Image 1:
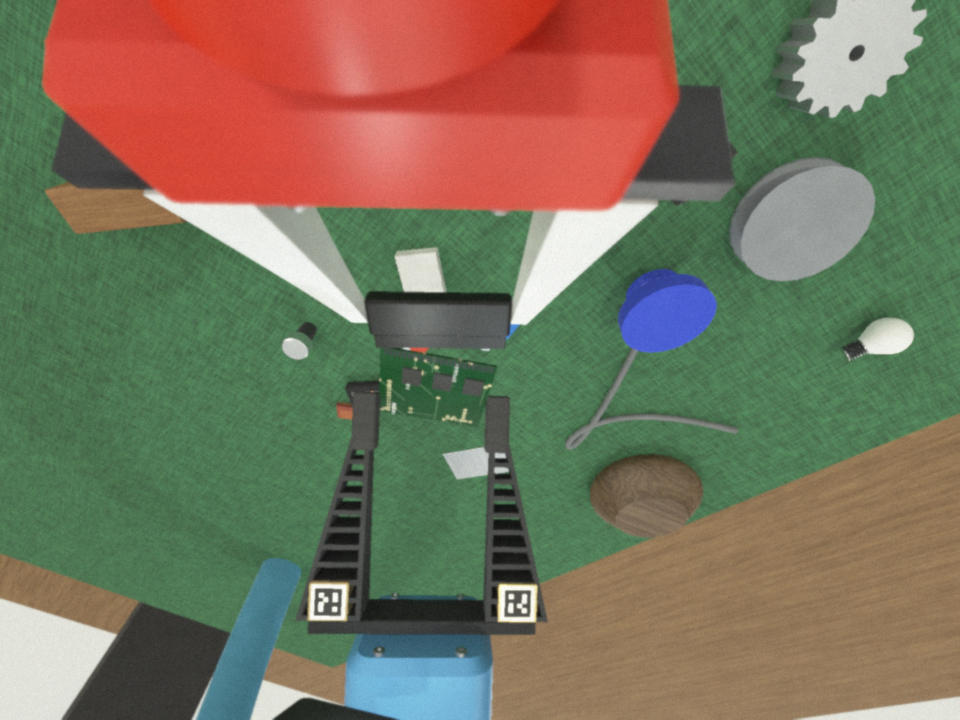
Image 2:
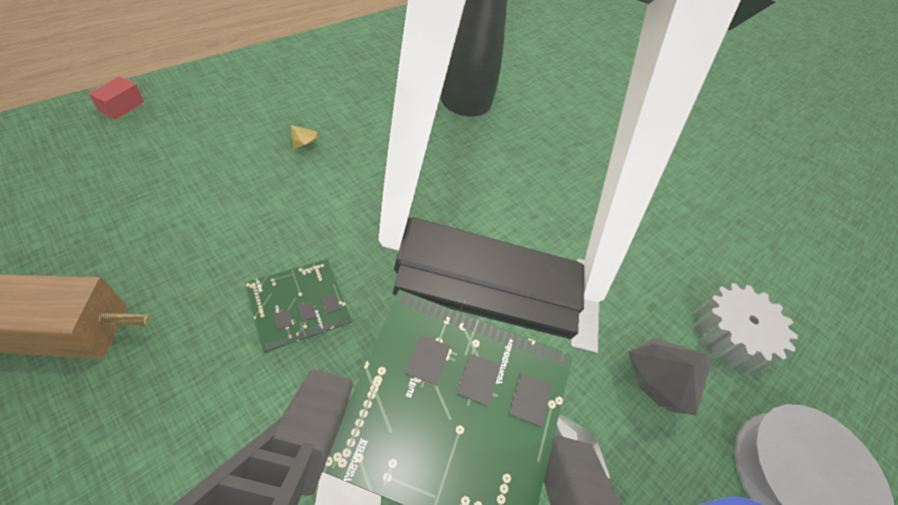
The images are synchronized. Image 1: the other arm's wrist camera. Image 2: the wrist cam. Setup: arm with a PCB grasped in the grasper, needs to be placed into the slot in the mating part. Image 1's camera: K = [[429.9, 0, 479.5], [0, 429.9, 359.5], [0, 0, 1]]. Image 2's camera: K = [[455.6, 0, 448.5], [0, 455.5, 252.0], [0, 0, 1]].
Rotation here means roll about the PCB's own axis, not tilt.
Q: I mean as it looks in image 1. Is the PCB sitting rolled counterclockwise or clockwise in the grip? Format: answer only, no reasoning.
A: clockwise
